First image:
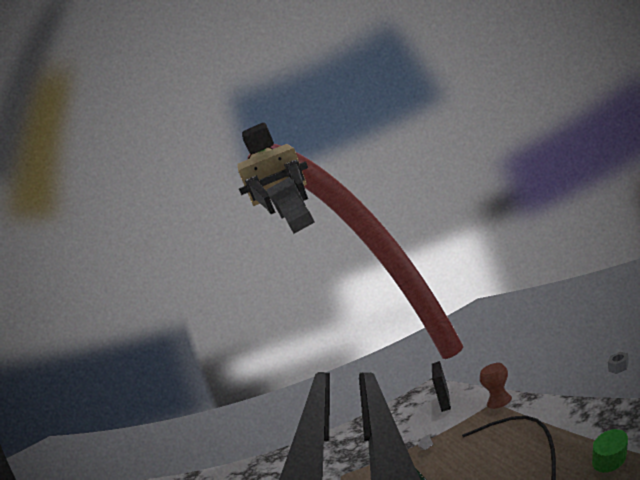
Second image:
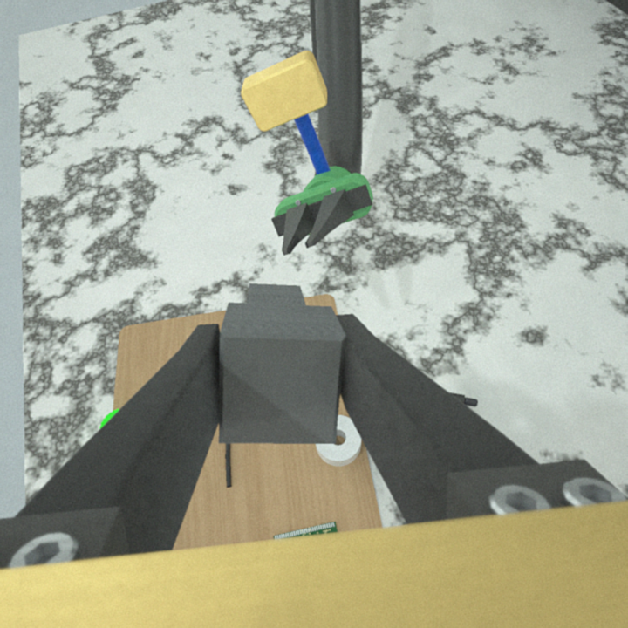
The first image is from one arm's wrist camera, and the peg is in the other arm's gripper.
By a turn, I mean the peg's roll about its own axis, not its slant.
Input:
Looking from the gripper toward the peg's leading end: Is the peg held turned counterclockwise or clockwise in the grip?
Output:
clockwise
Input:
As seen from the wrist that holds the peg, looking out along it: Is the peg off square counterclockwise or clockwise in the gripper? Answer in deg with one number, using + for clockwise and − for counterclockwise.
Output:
7
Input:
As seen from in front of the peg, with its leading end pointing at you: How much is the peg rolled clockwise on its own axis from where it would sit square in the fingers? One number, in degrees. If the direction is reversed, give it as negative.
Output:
-7
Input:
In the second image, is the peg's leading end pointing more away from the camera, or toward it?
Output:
away
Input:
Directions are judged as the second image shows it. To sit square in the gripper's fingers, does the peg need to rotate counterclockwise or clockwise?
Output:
counterclockwise
